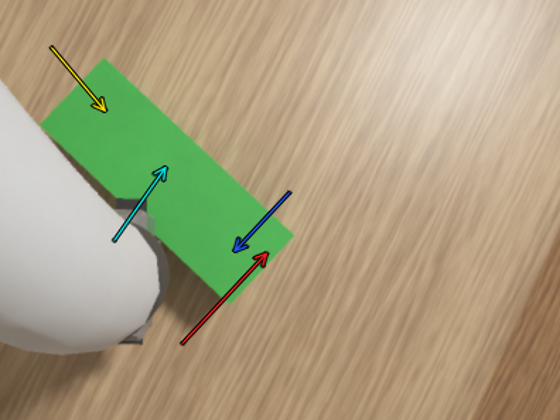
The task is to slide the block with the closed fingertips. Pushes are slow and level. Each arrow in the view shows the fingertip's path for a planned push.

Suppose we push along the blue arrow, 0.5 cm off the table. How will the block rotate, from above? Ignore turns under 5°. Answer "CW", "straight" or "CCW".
CW
